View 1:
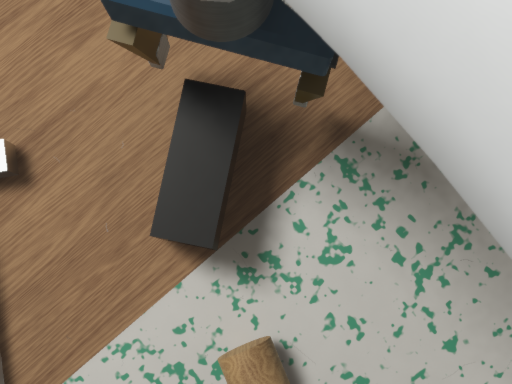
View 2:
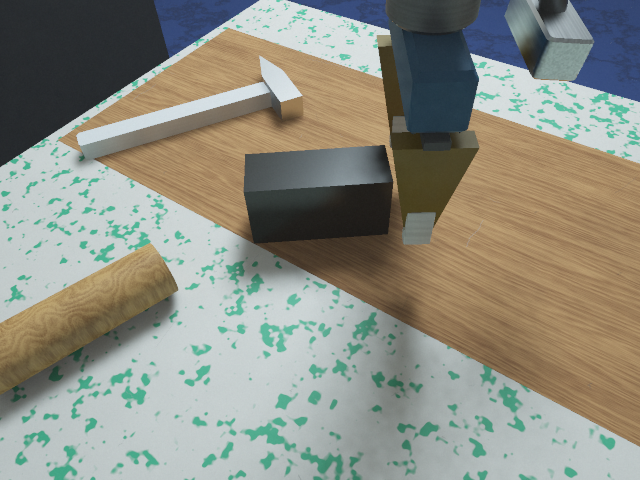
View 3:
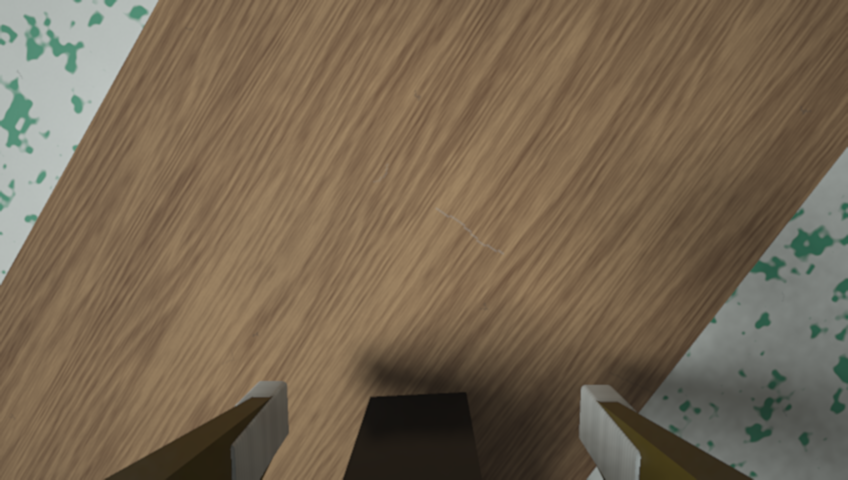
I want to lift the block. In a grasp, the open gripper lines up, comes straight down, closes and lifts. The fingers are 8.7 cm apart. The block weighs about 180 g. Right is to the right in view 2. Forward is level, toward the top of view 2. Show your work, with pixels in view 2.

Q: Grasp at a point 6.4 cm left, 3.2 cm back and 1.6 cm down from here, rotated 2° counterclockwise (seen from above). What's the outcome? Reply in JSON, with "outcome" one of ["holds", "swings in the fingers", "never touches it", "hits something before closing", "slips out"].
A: Open fingertips: (316, 195) and (321, 290)
Their height above the table: 1.8 cm
Way in: a finger hits the block at (325, 151).
Answer: {"outcome": "hits something before closing"}
